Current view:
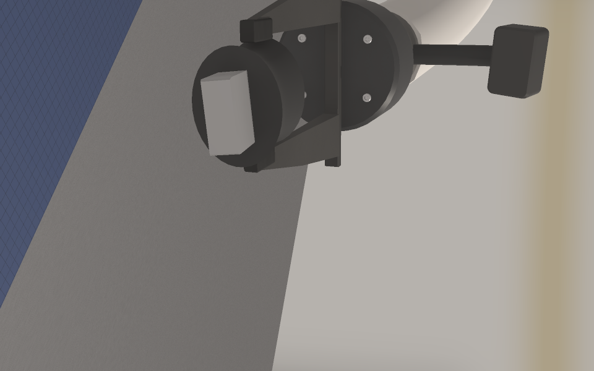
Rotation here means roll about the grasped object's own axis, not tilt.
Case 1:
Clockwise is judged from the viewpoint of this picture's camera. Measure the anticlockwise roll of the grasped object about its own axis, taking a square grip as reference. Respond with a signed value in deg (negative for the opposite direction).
5
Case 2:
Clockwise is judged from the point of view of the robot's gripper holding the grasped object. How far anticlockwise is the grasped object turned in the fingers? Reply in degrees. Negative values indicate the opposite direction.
-5
